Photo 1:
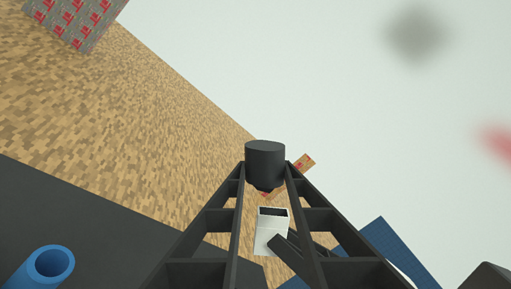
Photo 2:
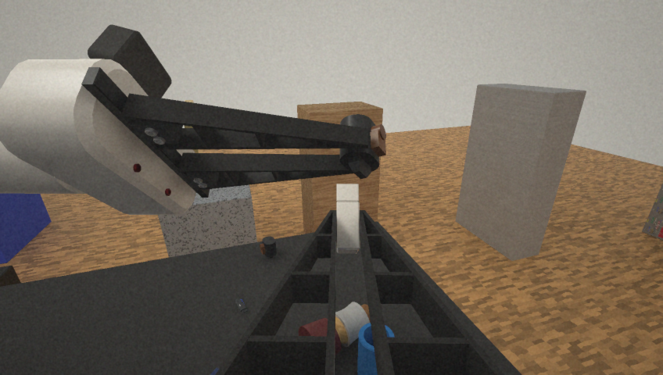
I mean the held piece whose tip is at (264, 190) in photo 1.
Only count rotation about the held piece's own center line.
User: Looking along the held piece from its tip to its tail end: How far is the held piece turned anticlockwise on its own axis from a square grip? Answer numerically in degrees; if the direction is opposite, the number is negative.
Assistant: 29
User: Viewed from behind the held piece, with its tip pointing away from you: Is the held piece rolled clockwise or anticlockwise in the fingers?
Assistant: clockwise
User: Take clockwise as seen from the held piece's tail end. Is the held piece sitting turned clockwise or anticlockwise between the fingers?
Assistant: clockwise
